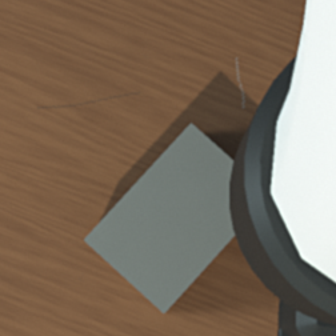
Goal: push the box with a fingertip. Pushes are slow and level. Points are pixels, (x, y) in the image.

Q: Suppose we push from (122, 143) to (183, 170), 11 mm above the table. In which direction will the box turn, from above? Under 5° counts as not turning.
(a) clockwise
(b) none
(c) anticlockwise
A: a
